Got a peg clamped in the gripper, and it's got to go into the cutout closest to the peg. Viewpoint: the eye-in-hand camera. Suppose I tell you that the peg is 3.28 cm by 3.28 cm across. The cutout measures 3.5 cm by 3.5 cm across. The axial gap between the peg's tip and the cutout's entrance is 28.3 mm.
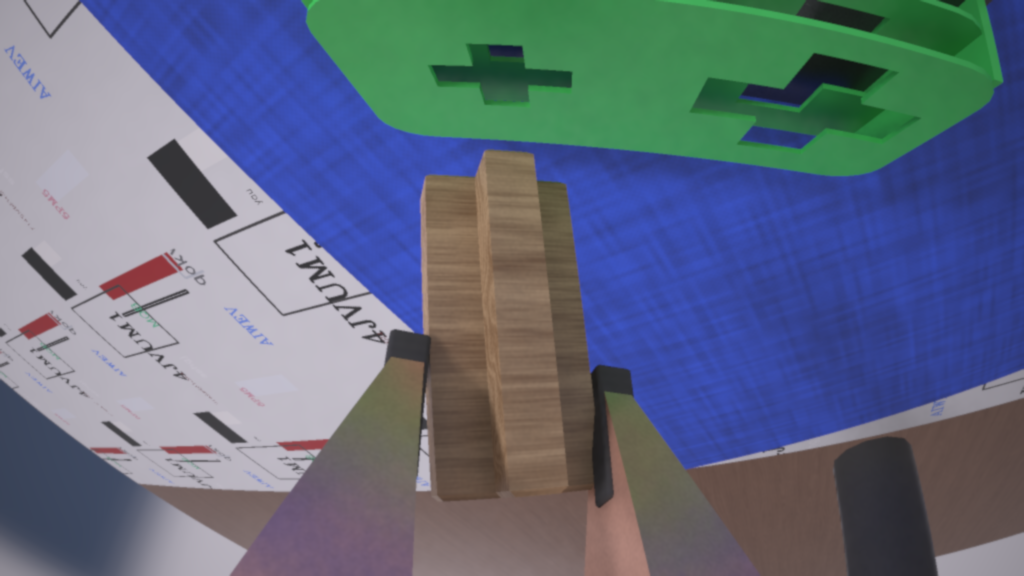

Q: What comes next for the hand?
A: Swing the peg's back end 9° to the left and 16° further from the camera, pivoting on its leading end. Turn it 18° anticlockwise, as seen from its back end. Shift the peg 0.8 mm to the left. Then guide it straight in.
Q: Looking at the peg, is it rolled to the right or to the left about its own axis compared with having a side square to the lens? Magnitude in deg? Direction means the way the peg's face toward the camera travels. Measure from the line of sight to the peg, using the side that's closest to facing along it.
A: right, 14°
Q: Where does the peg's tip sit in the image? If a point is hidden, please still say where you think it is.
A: [492, 186]
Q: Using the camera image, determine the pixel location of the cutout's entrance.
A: [501, 78]
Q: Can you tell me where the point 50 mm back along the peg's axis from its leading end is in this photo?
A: [508, 400]
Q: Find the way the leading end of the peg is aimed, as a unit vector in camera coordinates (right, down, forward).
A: [-0.08, -0.93, 0.35]
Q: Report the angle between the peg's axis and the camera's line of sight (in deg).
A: 60°
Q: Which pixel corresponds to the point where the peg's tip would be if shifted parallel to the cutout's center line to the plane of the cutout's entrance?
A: [504, 78]
